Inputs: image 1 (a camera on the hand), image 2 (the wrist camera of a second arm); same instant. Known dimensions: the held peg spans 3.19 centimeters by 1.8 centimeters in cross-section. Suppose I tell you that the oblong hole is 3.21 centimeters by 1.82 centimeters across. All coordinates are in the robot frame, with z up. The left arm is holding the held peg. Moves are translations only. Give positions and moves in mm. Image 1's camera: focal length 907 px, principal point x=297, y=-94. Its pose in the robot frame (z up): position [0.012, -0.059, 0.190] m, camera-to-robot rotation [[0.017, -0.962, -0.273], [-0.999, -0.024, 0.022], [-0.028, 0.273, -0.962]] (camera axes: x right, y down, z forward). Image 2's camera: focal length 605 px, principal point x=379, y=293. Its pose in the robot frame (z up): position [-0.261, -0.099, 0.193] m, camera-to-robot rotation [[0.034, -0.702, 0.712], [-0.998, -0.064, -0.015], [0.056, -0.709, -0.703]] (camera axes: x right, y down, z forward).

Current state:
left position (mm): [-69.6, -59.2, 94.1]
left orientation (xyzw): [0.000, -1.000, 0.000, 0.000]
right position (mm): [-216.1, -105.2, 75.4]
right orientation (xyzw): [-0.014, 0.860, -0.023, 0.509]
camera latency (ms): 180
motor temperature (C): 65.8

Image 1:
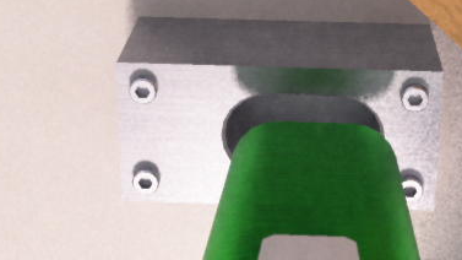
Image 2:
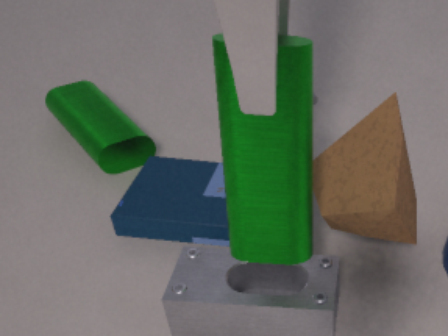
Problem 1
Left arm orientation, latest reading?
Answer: [0.000, -1.000, 0.000, 0.000]
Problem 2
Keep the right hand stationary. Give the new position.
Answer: [-216.1, -105.2, 75.4]
